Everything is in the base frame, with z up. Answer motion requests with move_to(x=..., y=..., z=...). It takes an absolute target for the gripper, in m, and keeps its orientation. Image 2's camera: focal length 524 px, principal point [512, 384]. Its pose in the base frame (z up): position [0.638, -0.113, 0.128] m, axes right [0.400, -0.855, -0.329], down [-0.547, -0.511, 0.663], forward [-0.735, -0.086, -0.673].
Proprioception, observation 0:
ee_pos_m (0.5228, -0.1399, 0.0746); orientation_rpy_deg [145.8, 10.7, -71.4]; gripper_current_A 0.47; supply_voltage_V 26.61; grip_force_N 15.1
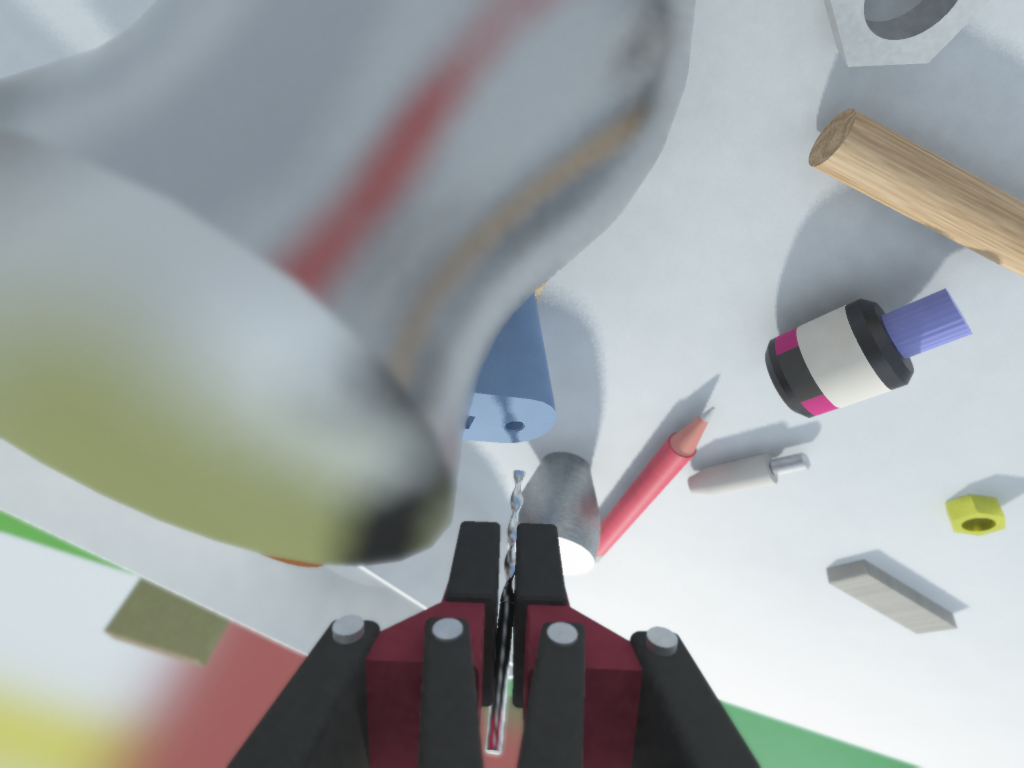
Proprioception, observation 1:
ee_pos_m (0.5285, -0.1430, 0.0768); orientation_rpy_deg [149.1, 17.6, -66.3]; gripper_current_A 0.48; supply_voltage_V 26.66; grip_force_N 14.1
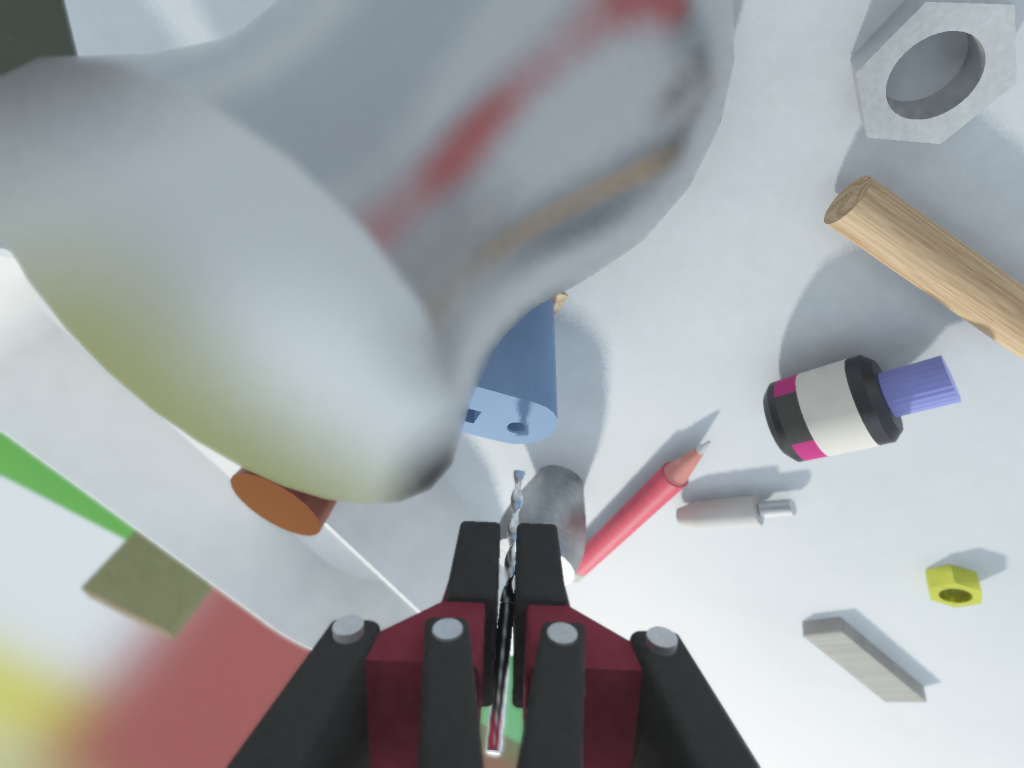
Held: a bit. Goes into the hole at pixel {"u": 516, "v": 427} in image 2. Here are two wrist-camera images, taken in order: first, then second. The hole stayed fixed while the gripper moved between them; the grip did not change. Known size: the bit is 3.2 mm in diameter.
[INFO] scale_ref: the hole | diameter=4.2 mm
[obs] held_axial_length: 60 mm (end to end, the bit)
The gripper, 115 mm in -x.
move_to(x=0.4135, y=-0.1430, z=0.0768)
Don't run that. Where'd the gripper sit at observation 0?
(0.5228, -0.1399, 0.0746)
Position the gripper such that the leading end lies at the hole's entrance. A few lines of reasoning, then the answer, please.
Now at (0.5285, -0.1430, 0.0768)
Move by (0.0103, 0.0072, -0.0036)
x: 0.5285 + 0.0103 = 0.5388
y: -0.1430 + 0.0072 = -0.1358
z: 0.0768 - 0.0036 = 0.0732
So: move_to(x=0.5388, y=-0.1358, z=0.0732)
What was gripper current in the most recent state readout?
0.48 A
